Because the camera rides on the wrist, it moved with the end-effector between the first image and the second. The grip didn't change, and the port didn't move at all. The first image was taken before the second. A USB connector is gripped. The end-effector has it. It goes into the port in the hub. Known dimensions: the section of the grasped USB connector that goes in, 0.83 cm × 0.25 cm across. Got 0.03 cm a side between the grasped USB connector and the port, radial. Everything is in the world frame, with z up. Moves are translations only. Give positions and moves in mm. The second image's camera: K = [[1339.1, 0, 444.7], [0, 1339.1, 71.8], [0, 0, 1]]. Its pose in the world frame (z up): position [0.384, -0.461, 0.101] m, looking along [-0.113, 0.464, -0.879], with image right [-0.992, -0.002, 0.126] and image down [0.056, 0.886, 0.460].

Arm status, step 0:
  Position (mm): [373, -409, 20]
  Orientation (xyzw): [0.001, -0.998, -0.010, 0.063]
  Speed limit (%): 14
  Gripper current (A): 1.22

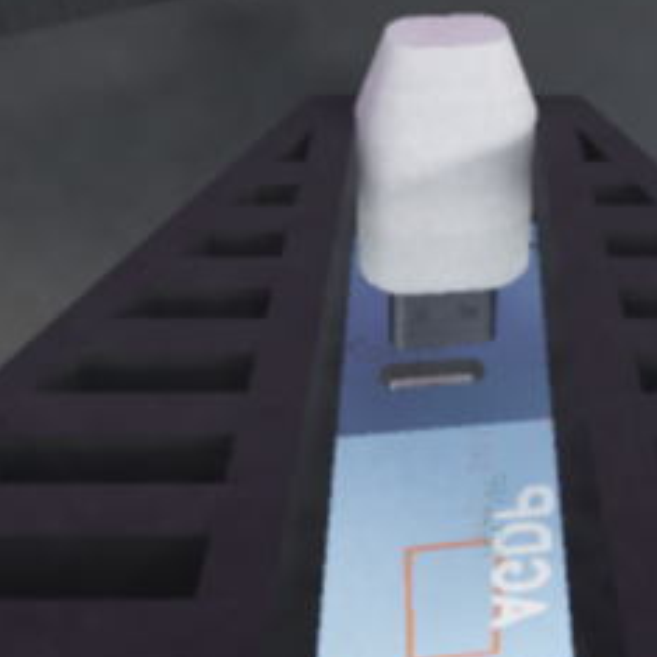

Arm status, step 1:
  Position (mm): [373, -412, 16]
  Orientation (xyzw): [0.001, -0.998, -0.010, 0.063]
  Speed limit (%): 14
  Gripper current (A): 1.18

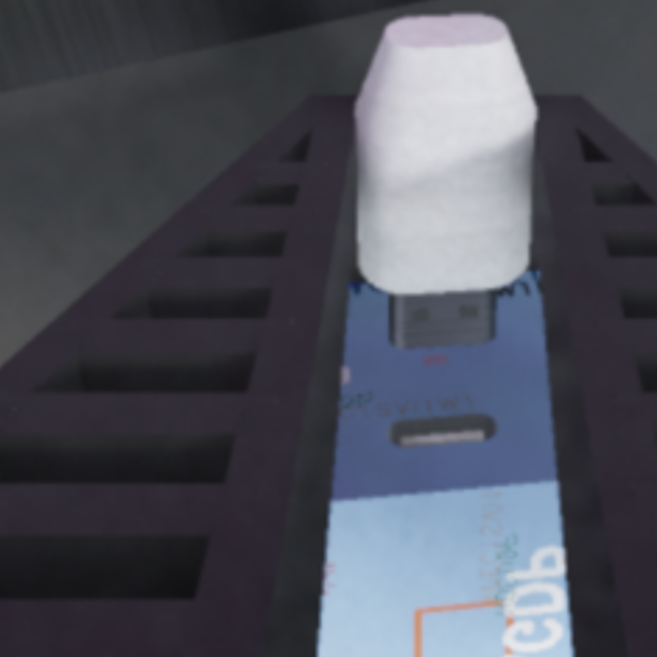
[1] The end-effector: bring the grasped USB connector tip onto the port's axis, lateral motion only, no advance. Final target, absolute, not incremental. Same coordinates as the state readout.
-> [373, -412, 16]
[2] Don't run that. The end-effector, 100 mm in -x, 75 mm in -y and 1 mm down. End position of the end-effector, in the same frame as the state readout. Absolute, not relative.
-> [273, -487, 15]
